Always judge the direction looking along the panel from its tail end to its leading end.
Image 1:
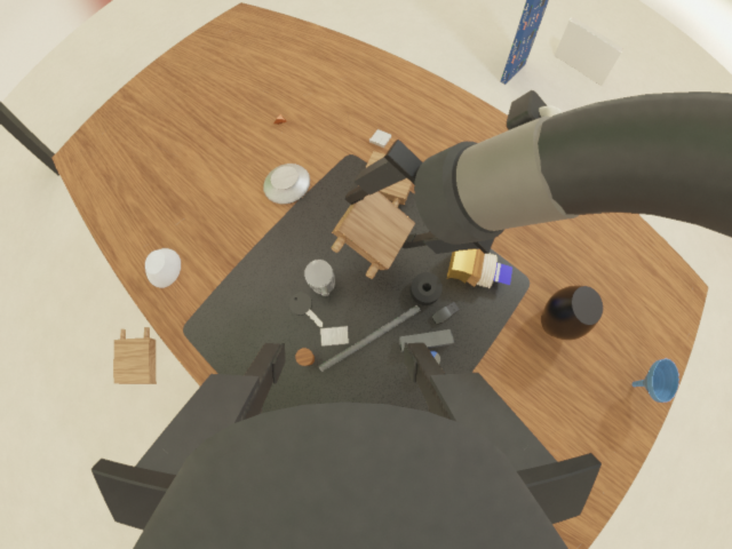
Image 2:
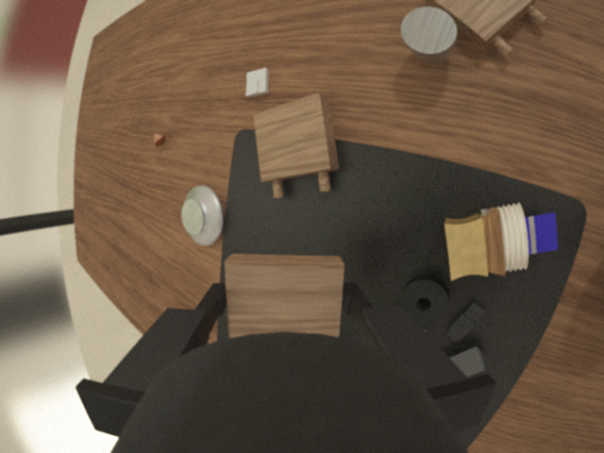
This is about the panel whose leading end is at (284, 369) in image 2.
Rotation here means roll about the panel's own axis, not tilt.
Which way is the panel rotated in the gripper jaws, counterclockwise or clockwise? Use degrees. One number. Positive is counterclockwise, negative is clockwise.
-3
